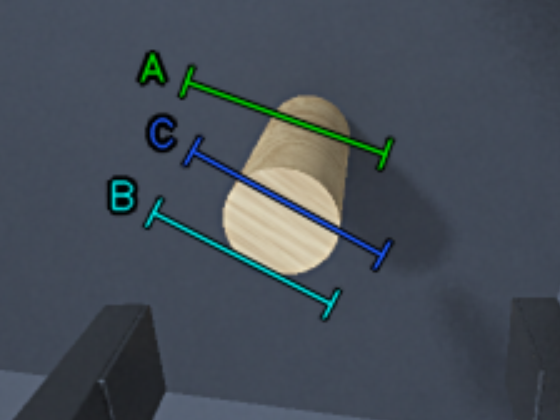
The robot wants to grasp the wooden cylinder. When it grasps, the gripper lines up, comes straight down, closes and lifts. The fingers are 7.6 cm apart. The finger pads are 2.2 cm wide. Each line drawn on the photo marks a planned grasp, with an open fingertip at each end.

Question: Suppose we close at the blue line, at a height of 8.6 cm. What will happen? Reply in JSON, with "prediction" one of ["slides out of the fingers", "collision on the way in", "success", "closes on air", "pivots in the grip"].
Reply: {"prediction": "success"}
